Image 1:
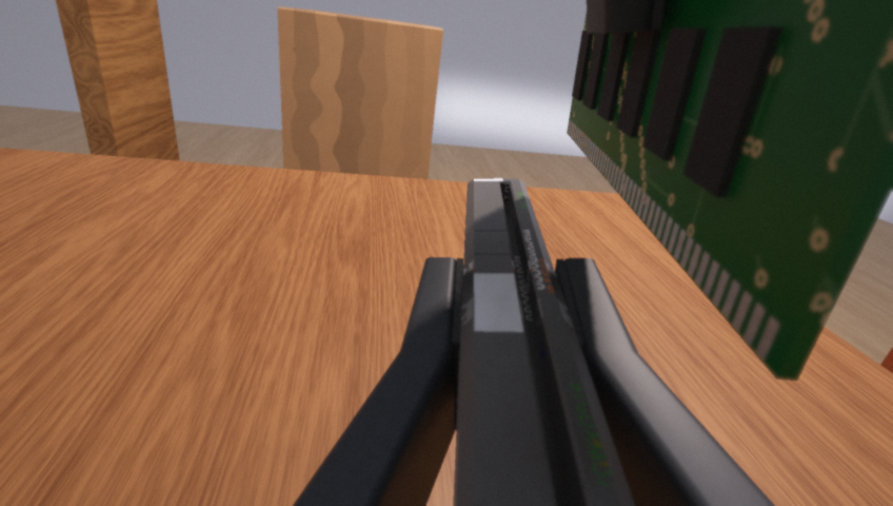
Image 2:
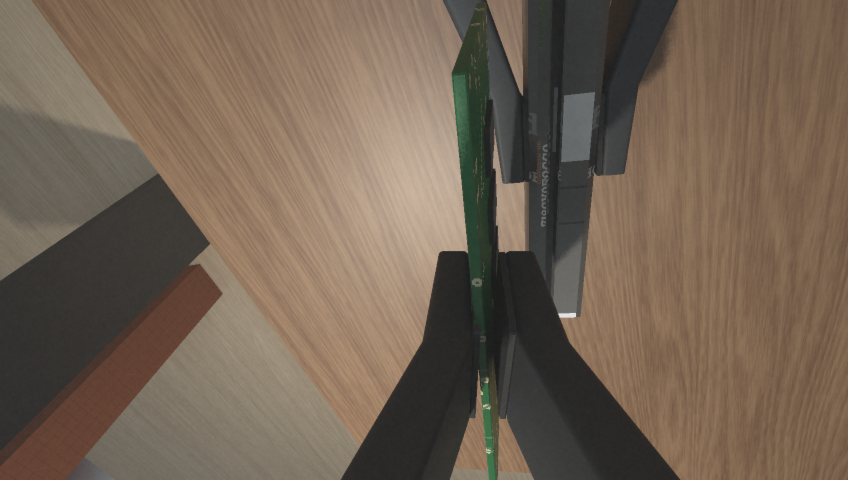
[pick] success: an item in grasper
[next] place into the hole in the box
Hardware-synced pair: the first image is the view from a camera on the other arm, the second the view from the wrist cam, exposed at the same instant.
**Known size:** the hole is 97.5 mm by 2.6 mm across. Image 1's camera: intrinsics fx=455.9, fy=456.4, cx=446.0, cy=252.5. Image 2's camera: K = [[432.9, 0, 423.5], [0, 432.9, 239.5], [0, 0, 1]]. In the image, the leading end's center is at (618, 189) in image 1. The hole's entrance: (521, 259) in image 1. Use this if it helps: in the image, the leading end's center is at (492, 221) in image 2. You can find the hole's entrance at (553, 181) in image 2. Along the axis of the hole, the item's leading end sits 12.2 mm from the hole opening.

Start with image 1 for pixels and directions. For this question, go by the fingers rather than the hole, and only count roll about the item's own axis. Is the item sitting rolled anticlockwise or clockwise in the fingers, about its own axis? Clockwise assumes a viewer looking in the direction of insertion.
anticlockwise
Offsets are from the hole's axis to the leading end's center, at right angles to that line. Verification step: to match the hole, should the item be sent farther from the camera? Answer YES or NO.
NO
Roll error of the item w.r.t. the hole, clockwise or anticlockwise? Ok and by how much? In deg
1° clockwise
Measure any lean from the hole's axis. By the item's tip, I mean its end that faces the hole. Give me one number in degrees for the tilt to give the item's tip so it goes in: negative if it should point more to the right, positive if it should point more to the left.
-4°
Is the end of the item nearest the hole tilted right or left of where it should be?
left
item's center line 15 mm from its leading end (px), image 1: (638, 98)
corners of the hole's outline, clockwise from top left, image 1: (500, 182), (509, 182), (586, 500), (556, 499)
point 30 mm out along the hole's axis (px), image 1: (531, 83)
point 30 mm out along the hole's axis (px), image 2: (575, 253)
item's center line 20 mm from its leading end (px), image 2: (488, 275)
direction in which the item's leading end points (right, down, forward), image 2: [0.16, -0.60, 0.78]
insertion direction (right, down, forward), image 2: [0.09, -0.60, 0.80]
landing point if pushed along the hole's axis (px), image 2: (490, 195)
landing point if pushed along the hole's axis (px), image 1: (608, 253)
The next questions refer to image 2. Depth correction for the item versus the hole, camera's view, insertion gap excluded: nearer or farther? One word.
nearer
